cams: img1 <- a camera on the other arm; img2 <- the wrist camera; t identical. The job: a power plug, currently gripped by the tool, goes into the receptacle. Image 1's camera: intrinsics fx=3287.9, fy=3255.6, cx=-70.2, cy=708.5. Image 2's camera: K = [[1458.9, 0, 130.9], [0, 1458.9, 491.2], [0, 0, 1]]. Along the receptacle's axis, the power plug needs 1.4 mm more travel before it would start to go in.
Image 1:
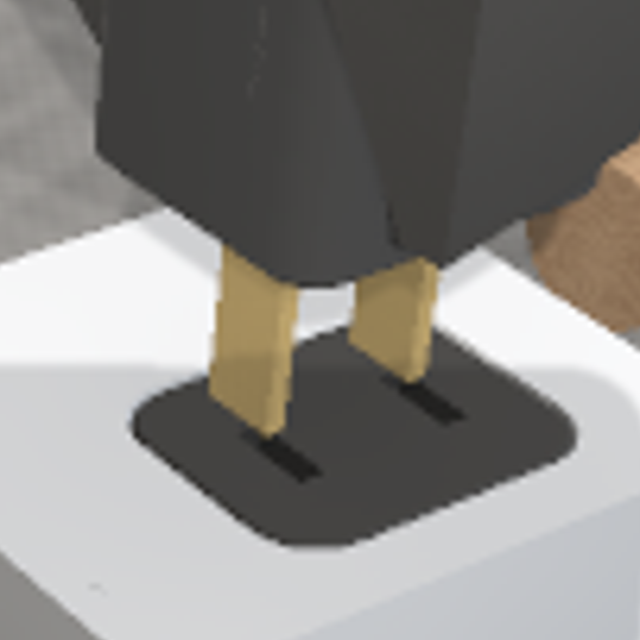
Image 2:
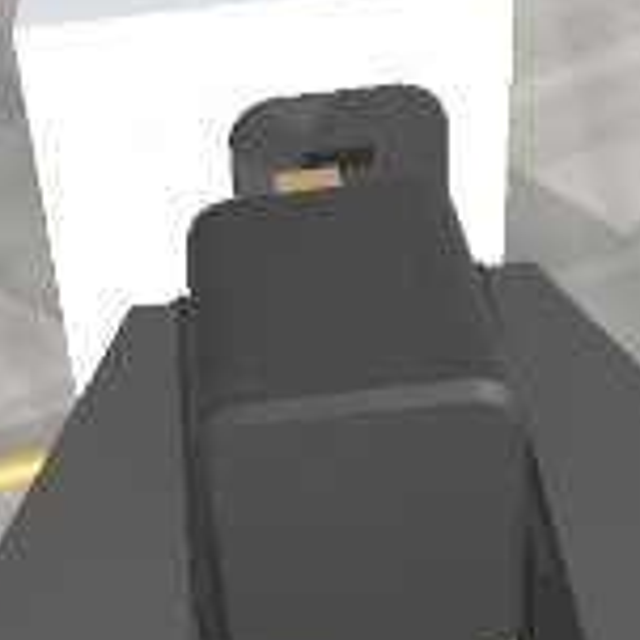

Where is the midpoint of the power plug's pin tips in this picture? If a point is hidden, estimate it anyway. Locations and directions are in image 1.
(316, 388)
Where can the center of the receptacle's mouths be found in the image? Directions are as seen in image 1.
(352, 424)
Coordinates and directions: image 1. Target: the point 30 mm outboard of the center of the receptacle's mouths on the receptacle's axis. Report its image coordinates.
(399, 31)
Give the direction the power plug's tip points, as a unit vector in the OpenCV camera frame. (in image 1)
[-0.03, 0.78, 0.62]
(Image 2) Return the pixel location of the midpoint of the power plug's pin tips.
(310, 232)
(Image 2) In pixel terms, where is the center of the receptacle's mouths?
(340, 215)
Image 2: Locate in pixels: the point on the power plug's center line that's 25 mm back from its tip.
(333, 362)
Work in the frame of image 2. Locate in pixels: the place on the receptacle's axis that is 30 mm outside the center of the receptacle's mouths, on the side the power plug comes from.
(373, 379)
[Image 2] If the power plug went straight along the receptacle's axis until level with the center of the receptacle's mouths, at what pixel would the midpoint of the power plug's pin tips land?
(309, 225)
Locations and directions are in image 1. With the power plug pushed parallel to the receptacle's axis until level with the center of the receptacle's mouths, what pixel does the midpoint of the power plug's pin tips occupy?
(314, 406)
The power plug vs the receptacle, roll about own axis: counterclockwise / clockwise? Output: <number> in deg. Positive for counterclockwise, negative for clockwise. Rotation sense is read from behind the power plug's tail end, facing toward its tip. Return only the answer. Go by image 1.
1
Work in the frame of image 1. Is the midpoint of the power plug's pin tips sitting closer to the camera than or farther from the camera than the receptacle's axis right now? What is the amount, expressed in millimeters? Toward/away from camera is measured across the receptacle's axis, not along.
1.9 mm farther
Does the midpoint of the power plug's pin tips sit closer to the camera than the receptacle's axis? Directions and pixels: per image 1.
No
